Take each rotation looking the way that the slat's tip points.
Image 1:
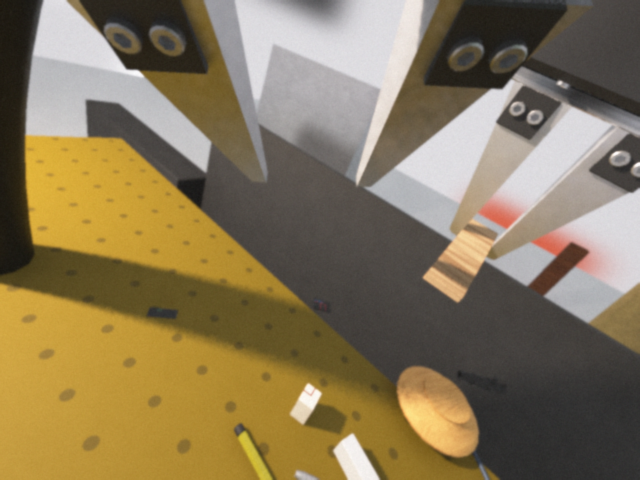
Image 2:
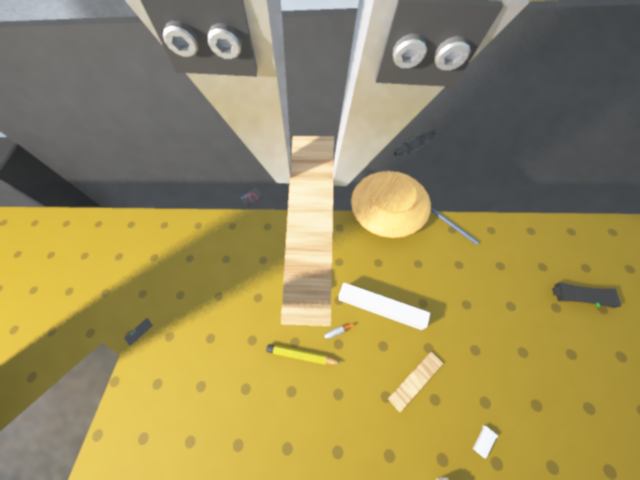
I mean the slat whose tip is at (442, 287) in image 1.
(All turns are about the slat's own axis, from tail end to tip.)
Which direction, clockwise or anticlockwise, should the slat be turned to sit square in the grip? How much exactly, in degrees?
Anticlockwise, 4.5°
